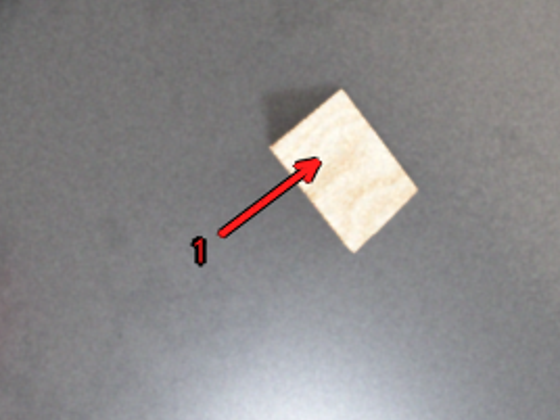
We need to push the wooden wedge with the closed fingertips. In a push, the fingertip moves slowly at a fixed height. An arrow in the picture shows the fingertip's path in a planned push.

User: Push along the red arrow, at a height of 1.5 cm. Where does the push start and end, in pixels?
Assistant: From (222, 233) to (316, 162)

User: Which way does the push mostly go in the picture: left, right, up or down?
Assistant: right

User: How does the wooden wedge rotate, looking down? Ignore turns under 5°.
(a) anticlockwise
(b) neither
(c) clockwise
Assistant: c
